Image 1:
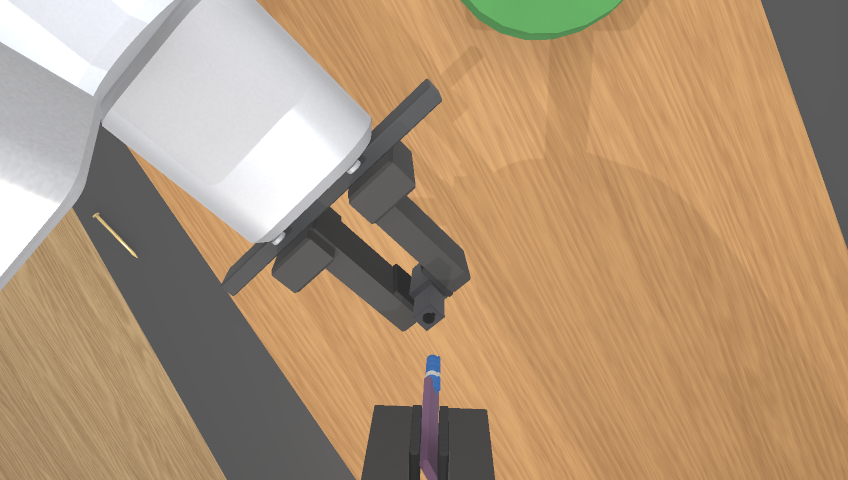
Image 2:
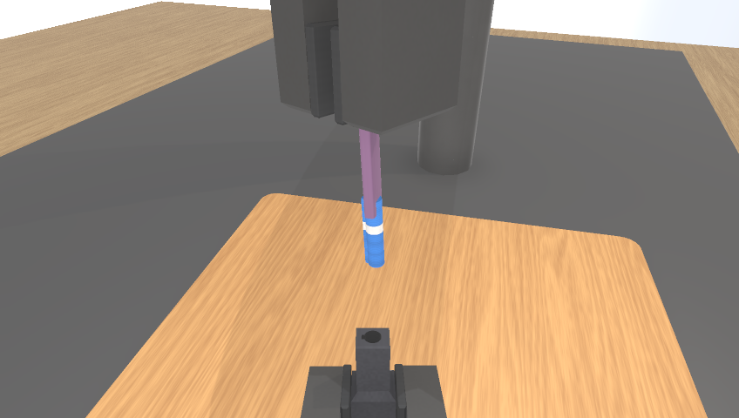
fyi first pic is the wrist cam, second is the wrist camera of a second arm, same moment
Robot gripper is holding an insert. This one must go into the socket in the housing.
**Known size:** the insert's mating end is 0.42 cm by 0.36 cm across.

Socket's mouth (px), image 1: [428, 318]
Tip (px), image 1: [432, 359]
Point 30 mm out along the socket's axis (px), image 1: [425, 373]
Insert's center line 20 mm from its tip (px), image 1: [431, 399]
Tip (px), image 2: [376, 263]
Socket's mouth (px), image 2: [372, 336]
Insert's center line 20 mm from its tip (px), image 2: [372, 183]
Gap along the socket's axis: 19 mm
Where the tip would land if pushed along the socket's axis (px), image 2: [376, 326]
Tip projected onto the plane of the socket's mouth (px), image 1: [433, 327]
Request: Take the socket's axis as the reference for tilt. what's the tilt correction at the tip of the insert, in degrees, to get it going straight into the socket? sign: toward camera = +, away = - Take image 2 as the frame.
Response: +3°
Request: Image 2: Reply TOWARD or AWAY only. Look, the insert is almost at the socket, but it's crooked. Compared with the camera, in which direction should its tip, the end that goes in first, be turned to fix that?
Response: TOWARD
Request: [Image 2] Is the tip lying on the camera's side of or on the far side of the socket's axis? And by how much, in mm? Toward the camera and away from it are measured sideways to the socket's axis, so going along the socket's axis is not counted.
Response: 4 mm to the far side
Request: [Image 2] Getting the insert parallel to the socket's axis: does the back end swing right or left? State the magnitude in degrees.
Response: 2° right
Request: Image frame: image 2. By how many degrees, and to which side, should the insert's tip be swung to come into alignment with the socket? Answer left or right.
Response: 2 degrees, left
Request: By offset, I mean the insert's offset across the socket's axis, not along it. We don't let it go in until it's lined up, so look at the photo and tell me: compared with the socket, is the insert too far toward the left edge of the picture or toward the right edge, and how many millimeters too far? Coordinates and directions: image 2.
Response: Toward the right edge, 1 mm
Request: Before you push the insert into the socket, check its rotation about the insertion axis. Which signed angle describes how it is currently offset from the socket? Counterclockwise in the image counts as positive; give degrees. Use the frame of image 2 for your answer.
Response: -18°
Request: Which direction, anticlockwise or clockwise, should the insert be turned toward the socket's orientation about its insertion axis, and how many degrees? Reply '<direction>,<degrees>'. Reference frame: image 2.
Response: anticlockwise,18
